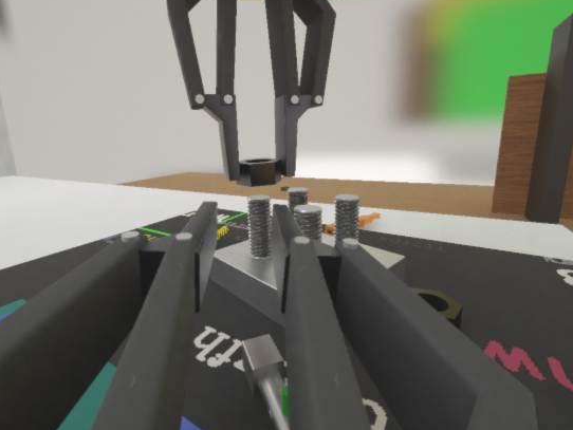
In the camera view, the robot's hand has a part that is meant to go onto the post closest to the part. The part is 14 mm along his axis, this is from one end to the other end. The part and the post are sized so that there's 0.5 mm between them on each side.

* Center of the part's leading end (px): (259, 182)
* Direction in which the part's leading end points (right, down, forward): [0.05, 0.97, 0.24]
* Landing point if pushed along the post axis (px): (260, 198)
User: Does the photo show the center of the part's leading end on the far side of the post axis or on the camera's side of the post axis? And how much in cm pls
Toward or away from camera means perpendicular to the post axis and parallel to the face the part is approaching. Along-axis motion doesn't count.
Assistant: Can't tell exactly from this view: probably between 1.4 cm to the camera's side and 0.0 cm. I'd look again from closer, or from another side.
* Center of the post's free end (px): (258, 197)
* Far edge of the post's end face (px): (258, 195)
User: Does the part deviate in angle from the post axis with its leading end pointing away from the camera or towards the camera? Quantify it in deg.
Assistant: 2 deg away
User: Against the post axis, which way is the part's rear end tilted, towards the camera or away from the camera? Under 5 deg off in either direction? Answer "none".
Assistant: none
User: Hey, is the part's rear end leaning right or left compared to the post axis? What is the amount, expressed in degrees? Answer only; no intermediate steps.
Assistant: 1 deg left
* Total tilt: 3 deg
